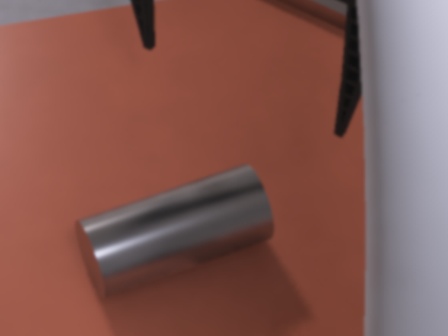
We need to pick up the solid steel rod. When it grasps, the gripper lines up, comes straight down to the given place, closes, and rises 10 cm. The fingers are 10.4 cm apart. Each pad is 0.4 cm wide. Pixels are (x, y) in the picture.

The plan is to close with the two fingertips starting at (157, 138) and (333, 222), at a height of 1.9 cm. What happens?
It slips out as the fingers close.
